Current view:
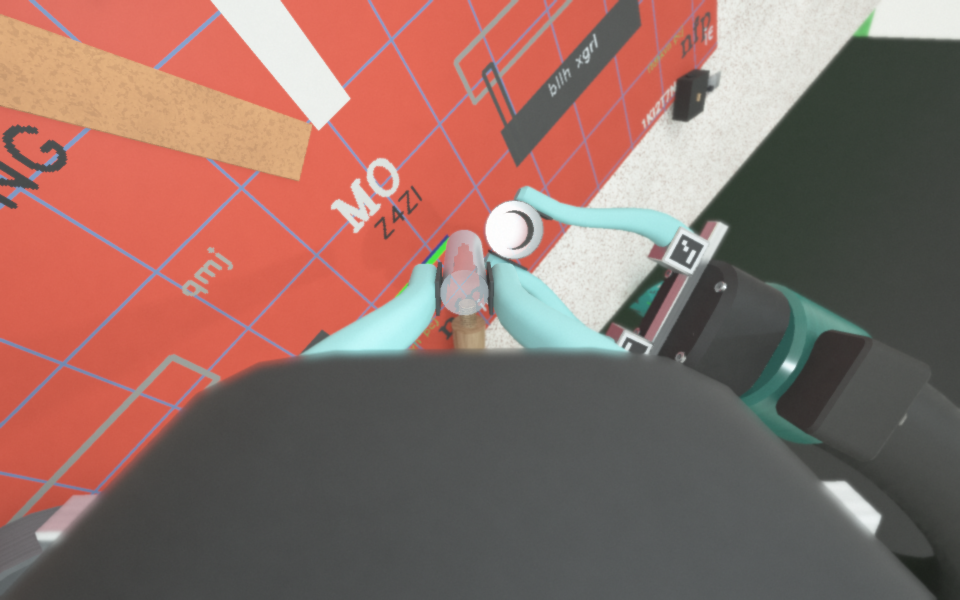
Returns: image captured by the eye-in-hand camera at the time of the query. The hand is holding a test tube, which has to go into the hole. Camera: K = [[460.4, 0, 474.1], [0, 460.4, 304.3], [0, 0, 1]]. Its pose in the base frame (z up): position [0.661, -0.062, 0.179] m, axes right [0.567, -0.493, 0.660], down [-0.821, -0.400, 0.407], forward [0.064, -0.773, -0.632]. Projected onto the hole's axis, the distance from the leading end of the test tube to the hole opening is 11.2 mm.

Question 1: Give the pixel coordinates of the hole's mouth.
(514, 230)
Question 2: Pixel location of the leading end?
(464, 246)
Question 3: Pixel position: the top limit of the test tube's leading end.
(464, 231)
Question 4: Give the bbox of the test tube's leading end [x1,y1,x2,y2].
[448, 231, 480, 262]
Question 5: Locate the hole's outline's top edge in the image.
(514, 210)
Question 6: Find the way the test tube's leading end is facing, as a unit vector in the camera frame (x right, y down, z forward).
[-0.02, -0.38, 0.93]
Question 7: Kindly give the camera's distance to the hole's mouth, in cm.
18.2 cm
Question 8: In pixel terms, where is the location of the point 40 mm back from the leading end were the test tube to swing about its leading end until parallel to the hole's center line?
(460, 250)
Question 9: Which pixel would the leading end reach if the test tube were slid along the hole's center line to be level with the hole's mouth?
(464, 246)
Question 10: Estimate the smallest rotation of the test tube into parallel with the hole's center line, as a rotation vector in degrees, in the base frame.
[-9, 6, -9]
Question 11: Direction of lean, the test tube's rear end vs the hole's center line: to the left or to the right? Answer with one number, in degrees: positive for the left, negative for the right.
-1
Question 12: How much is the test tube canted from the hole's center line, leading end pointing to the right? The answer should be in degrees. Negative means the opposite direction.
-1
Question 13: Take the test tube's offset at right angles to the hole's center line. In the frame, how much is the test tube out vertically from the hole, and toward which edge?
6.1 mm, toward the bottom edge
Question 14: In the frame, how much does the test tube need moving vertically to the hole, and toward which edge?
6.1 mm, toward the top edge
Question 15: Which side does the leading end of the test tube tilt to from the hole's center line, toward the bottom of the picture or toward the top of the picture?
Up
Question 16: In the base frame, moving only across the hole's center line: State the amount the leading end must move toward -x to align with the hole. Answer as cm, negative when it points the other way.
-1.59
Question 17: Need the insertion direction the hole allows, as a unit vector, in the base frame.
[0.19, -0.70, -0.69]
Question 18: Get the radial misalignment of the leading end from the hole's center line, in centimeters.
2.02 cm
